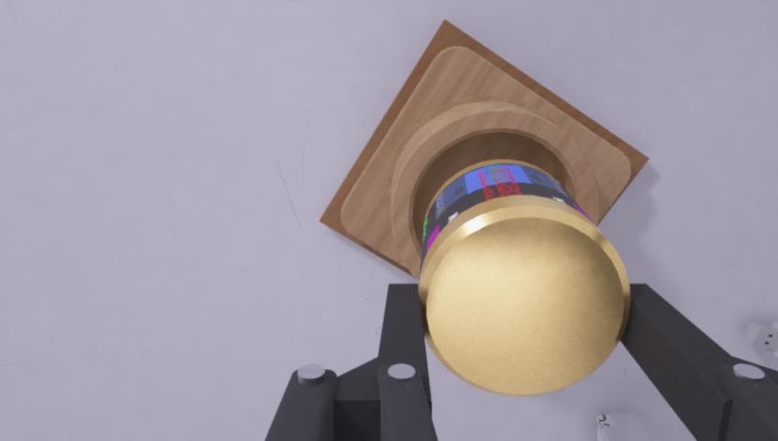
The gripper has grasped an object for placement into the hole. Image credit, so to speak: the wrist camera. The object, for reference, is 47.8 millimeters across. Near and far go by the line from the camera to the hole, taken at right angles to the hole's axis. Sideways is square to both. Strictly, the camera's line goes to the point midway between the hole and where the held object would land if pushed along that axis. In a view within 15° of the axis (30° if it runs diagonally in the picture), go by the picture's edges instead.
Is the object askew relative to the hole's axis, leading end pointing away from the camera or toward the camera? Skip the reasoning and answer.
away

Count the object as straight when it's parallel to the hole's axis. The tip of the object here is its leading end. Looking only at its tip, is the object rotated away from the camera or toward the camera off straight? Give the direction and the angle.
Away from the camera, 2°

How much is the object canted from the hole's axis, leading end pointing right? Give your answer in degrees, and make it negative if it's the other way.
+4

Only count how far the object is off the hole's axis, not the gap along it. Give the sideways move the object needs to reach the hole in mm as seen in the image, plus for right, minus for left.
+1.8 mm

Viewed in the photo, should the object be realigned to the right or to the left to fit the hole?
Right

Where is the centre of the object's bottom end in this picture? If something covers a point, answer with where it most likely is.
(499, 232)

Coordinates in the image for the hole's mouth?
(495, 215)

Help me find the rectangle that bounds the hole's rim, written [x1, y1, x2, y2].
[413, 133, 577, 290]

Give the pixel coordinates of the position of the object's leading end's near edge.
(465, 174)

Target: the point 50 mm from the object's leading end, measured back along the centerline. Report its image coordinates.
(520, 300)

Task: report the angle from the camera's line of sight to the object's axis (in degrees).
19 deg

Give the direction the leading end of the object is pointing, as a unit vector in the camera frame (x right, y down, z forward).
[0.08, -0.30, 0.95]

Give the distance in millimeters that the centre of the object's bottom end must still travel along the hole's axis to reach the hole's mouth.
17.3 mm

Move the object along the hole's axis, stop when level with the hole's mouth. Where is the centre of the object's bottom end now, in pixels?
(490, 216)
